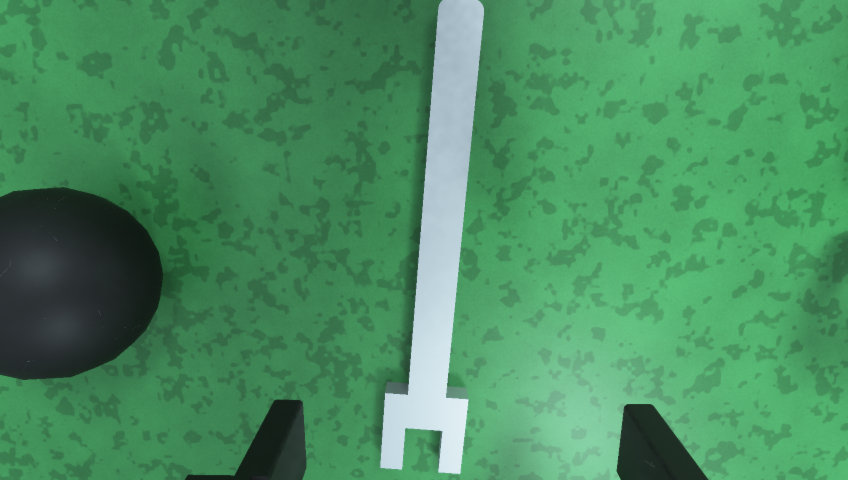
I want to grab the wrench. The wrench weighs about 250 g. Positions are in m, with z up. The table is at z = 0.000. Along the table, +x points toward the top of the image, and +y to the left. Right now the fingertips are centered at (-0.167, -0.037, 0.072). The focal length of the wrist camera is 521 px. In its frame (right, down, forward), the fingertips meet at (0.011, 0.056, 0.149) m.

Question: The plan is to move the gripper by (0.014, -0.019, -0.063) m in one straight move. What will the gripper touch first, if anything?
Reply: Nothing

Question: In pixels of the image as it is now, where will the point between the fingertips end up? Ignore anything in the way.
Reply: (501, 307)
